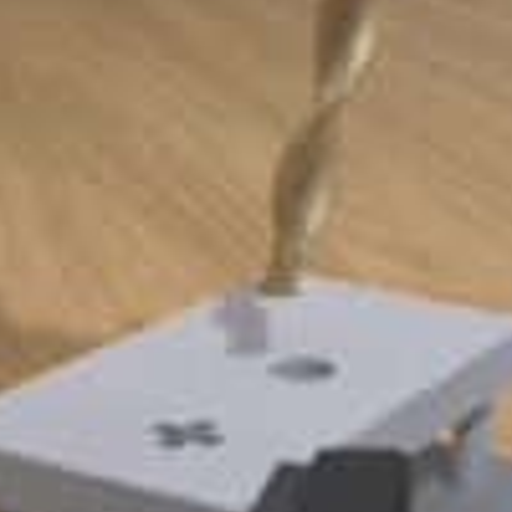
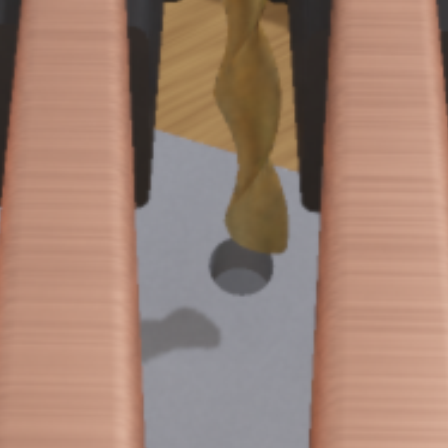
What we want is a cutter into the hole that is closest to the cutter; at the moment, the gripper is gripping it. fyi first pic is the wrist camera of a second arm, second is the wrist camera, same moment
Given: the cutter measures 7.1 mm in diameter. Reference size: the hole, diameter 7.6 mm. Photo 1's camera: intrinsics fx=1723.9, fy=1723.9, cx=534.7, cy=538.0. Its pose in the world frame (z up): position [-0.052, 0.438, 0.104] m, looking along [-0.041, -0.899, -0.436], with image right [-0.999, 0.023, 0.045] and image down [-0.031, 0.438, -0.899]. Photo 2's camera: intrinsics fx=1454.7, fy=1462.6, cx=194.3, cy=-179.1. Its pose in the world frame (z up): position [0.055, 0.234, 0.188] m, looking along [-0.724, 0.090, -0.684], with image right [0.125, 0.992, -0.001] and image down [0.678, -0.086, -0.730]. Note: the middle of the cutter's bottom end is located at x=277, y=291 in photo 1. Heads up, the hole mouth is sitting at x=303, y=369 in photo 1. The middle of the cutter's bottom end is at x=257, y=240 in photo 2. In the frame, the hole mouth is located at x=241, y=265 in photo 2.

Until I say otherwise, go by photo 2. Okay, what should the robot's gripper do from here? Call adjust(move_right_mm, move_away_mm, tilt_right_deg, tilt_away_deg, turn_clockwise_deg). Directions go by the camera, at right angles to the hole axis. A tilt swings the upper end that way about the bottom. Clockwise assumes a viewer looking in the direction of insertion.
adjust(-1.8, 2.3, 5, -15, 0)
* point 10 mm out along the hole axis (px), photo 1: x=301, y=286
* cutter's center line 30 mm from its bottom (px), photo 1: x=348, y=27
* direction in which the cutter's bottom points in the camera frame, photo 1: [-0.31, 0.88, 0.37]
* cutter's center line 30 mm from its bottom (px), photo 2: x=242, y=20
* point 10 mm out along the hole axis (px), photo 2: x=243, y=219
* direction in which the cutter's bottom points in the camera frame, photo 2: [0.07, 0.88, 0.47]
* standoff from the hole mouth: 9.6 mm
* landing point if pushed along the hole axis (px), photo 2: x=255, y=285
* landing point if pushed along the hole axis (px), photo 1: x=278, y=372
